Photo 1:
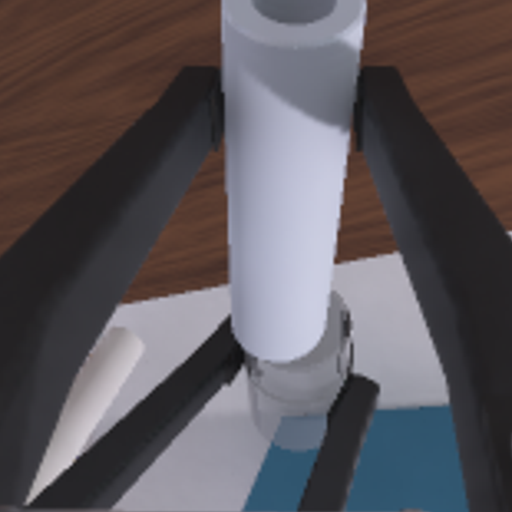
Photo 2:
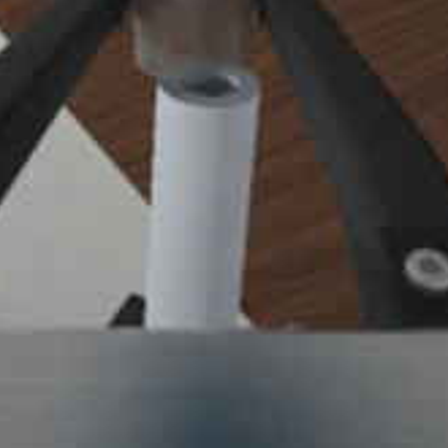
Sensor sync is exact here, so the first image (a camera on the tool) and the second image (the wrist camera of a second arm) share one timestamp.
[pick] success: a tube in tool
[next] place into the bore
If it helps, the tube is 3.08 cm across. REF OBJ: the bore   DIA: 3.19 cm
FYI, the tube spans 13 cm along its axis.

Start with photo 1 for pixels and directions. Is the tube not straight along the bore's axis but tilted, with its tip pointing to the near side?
No
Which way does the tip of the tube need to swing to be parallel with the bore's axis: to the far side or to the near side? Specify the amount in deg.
Near side, 4°
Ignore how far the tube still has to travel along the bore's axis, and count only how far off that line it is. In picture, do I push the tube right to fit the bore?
Yes
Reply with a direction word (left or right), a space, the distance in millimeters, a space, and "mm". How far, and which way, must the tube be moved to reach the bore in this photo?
right 6.4 mm
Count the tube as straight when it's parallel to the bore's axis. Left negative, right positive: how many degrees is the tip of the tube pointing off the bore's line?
-3°
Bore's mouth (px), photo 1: (298, 323)
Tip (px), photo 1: (278, 316)
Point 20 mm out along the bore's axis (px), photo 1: (297, 287)
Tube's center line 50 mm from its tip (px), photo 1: (283, 224)
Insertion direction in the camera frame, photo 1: [-0.01, 0.77, 0.64]
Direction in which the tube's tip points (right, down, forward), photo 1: [-0.06, 0.73, 0.68]
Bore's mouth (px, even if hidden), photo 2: (194, 55)
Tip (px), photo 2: (209, 82)
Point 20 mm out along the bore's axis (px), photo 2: (195, 112)
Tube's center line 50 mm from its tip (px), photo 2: (198, 223)
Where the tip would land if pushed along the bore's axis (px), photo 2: (208, 62)
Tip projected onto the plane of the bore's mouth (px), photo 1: (279, 328)
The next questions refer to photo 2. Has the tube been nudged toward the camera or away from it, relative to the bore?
Toward it
